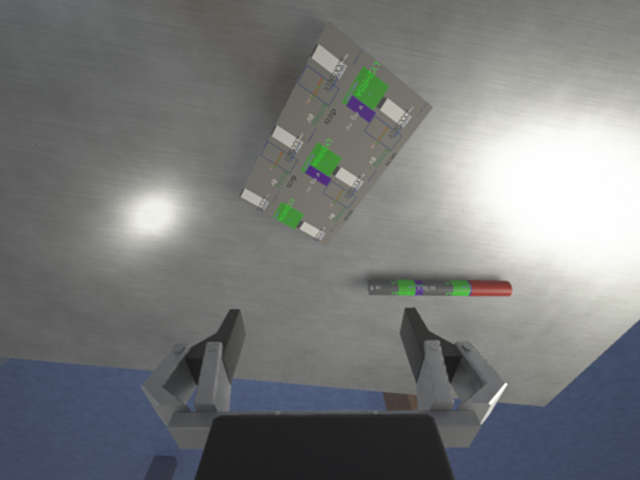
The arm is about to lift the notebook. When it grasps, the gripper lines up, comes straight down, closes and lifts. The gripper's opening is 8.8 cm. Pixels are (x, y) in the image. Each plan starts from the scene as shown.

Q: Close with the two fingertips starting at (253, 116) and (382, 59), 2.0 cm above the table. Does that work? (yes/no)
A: no

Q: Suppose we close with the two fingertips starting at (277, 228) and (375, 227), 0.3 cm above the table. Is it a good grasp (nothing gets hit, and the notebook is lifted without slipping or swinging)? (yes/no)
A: no
